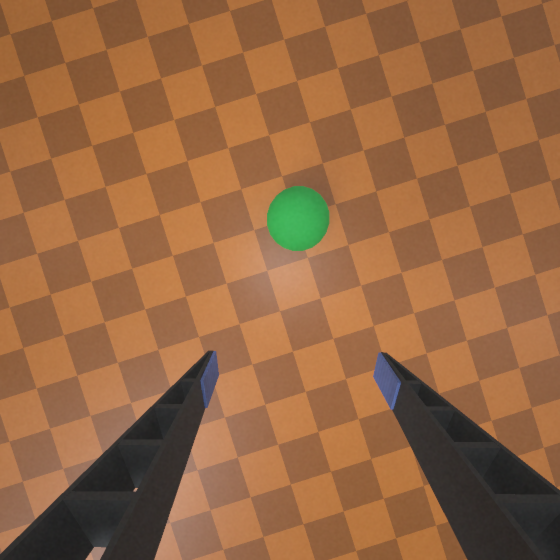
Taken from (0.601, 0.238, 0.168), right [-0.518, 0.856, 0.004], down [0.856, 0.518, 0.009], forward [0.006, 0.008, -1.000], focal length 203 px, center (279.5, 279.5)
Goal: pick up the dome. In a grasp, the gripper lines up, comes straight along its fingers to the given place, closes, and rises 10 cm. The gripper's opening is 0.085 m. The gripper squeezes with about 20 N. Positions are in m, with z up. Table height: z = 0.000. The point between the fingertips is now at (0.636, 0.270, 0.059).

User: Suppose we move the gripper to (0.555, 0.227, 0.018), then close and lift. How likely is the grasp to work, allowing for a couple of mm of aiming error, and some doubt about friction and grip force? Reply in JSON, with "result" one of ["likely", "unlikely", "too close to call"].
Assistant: {"result": "unlikely"}
